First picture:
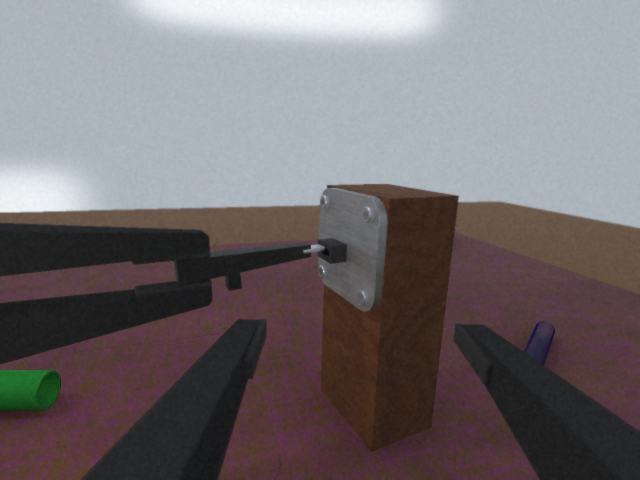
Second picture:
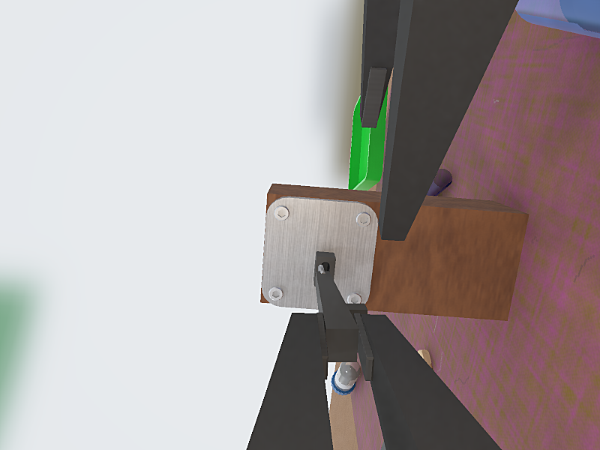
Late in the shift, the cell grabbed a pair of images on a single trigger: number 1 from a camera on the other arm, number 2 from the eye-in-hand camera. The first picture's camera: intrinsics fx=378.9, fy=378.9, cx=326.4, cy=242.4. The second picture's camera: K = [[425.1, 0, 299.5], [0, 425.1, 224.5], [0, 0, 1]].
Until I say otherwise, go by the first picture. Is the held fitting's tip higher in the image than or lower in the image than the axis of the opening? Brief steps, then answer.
Tip at [321, 247], opening at [324, 251]
Gap along the axis ≈ 1.3 mm
Pushed straight in, it lands at [324, 247]
Its miss has a component of 4.1 px toward the top of the picture
Scale that way ≈ 2.74 px/mm
Offset = 4.1 / 2.74 = 1.5 mm
=> higher
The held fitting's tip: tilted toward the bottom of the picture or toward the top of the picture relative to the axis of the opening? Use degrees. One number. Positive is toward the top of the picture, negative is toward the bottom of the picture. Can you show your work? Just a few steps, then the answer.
Tip at [321, 247]
30 mm back along its center line: [239, 260]
If it were straight, that would be at [239, 256]
The difference has a component of 4.3 px toward the bottom of the picture
At about 3.06 px/mm, that's 4.3 / 3.06 = 1.4 mm
Its tail end leans asin(1.4 / 30) = 3° that way, so its tip points toward the top of the picture
=> 3
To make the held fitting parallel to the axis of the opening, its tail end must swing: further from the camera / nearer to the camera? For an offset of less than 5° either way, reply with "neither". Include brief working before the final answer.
If it were straight, the held fitting would be seen about 64° from end-on
It's seen about 65° from end-on
Its tail end leans 65 - 64 = 1° further from the camera, so its tip points nearer to the camera
=> neither
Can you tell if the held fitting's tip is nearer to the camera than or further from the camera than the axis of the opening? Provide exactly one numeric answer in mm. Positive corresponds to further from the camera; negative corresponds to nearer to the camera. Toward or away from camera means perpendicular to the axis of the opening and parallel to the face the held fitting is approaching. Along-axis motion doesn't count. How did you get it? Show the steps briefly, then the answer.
The first picture: tip at [321, 247], opening at [324, 251]
The second picture: tip at [320, 272], opening at [324, 272]
Let g be the gap along the axis, d the offset away from the first picture's camera, and s the offset downward in the first picture
s ≈ -1.5 mm
In the first picture it looks 0.9 mm out along the axis: 0.89 g + 0.45 d = 0.9
In the second picture it looks -0.2 mm out along the axis: 0.33 g + 0.94 d - 0.04 s = -0.2
Solving: g = 1.4 mm, d = -0.8 mm
=> -0.8
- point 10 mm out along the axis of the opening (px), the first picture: [299, 254]
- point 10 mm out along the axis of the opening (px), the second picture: [326, 282]
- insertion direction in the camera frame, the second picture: [0.00, -0.22, 0.98]
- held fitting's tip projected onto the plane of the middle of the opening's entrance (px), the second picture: [320, 271]
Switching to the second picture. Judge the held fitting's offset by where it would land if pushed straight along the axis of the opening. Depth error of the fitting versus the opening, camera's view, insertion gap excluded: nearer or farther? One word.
nearer
